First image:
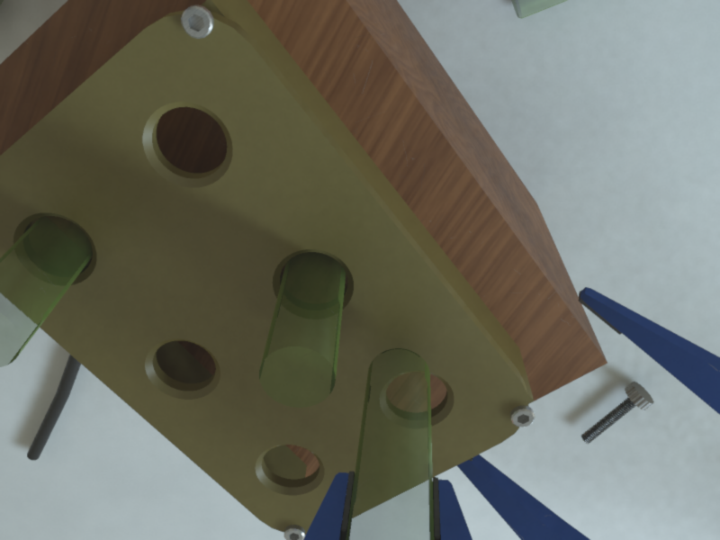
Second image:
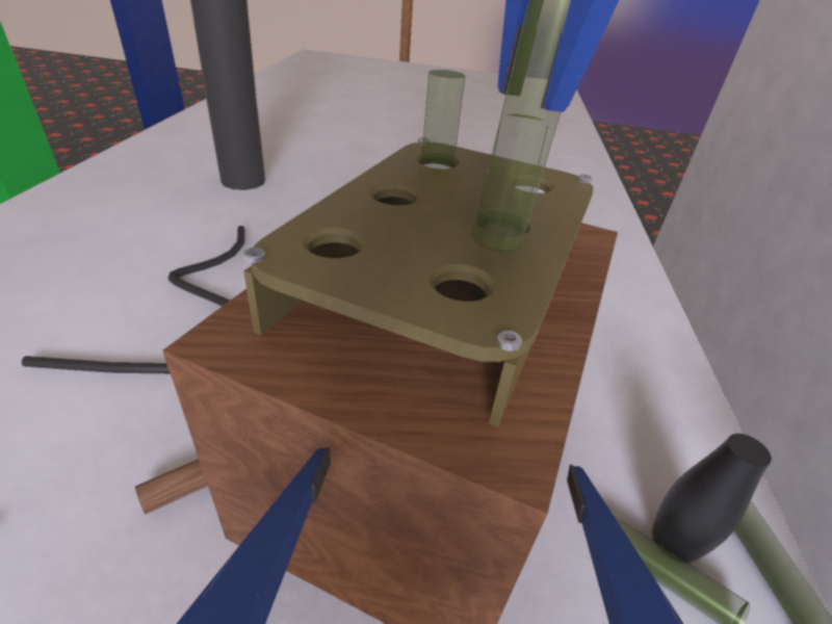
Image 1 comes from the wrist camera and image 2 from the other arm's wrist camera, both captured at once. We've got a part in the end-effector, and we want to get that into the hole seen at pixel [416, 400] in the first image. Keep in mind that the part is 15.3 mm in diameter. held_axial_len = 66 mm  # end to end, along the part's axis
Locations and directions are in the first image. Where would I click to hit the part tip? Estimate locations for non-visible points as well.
(399, 373)
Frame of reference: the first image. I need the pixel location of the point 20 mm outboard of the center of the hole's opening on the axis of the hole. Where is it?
(419, 454)
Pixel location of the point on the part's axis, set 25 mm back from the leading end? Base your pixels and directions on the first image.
(395, 433)
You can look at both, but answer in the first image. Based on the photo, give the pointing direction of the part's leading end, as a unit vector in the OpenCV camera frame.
[0.08, -0.38, 0.92]
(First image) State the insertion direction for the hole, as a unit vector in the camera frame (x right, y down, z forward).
[0.03, -0.49, 0.87]
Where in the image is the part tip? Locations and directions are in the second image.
(496, 242)
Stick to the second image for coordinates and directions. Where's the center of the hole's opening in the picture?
(462, 281)
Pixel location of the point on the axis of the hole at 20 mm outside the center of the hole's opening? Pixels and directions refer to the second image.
(472, 220)
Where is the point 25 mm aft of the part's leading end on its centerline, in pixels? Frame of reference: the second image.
(518, 160)
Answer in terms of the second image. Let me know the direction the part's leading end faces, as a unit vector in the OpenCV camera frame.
[-0.17, 0.83, 0.53]
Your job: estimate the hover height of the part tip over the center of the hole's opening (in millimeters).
7.7
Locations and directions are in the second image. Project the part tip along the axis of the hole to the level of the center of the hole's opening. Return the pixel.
(491, 263)
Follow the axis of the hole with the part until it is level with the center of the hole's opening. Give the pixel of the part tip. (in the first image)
(398, 355)
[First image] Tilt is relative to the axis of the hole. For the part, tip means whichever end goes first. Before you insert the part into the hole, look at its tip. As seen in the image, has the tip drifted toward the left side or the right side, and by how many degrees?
The right side, 2.2 degrees
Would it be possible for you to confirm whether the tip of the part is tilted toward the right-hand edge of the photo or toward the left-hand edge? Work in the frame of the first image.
It is tilted toward the right-hand edge.
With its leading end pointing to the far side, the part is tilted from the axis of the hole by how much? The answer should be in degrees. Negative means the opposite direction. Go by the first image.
+7.1
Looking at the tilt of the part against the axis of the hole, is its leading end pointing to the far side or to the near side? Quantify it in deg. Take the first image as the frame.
7.1° to the far side
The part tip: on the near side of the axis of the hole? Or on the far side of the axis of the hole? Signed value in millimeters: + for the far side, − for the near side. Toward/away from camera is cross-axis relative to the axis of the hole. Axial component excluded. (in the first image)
-15.0
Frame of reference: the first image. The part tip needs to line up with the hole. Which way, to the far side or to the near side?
Far side
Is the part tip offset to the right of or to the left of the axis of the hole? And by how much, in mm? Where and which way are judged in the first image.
4.2 mm left
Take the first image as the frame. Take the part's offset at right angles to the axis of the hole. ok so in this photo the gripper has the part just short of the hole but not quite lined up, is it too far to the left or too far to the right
too far to the left
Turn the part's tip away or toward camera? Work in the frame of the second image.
away
